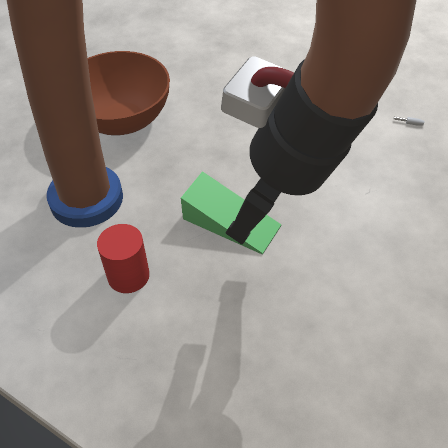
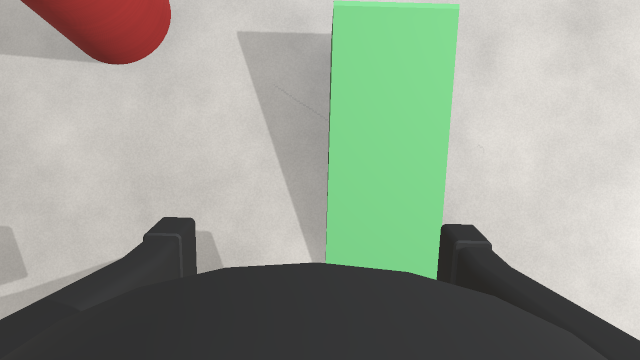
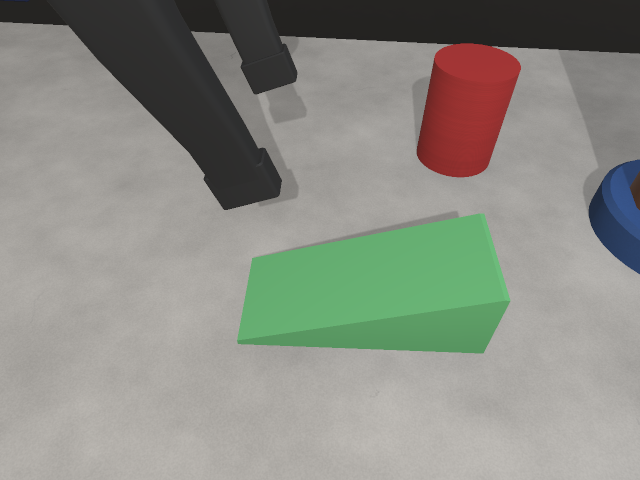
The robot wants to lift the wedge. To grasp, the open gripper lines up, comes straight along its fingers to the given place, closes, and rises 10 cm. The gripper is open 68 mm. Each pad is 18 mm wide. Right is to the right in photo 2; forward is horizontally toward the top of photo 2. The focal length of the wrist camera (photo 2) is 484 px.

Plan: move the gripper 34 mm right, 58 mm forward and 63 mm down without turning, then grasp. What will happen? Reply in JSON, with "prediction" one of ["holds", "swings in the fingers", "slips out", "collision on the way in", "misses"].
{"prediction": "holds"}

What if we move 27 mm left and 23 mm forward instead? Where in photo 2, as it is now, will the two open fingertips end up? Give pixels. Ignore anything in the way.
[105, 174] and [341, 179]

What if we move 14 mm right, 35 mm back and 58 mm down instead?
[266, 341] and [440, 345]

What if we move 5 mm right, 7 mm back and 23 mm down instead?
[229, 274] and [437, 279]

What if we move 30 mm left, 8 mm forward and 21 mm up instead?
[52, 220] and [334, 227]

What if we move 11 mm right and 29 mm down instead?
[249, 251] and [449, 256]

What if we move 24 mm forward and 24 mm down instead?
[216, 178] and [418, 183]

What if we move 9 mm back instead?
[195, 287] and [438, 293]
